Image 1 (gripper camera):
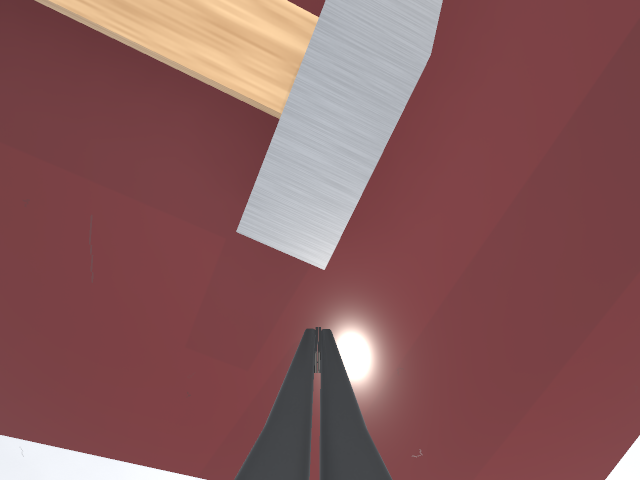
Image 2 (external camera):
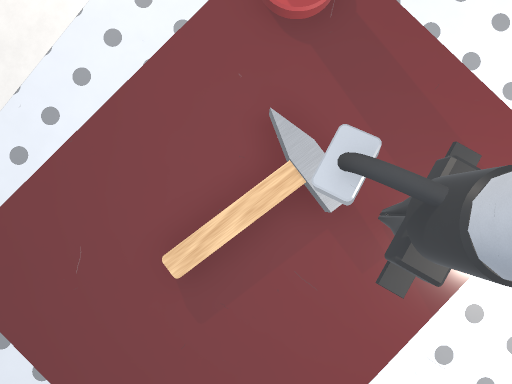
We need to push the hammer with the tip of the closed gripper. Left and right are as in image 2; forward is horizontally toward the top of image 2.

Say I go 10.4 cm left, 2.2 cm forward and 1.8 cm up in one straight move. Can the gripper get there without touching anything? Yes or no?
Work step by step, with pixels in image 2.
Path of the gripper's tip: (384, 216) to (289, 195)
Height above the table: 0.4 cm to 2.2 cm
After 4.5 cm, a finger hits the hammer at (348, 198).
Answer: No
